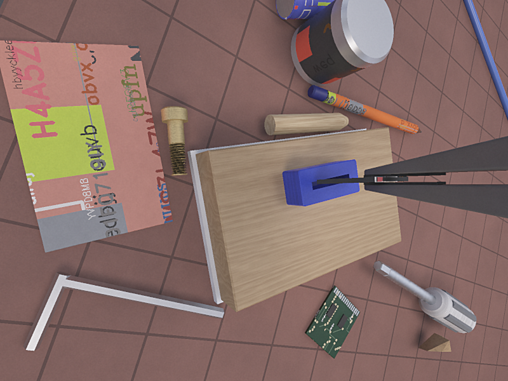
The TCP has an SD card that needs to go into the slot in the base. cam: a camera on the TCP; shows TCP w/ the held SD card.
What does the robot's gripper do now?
Swing the SD card's tail end 4.7° closer to the camera, pivoting on its leading end. Roll it 8.9° counterclockwise, as seen from its tail end. Then slide it straight in.
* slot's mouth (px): (331, 181)
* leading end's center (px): (333, 181)
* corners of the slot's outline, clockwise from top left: (311, 182), (349, 173), (349, 181), (312, 190)
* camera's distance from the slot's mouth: 15.8 cm
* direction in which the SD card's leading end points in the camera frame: [-0.56, 0.01, 0.83]
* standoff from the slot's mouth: 1 mm
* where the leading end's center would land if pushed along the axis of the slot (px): (331, 181)
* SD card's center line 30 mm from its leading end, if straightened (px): (385, 180)
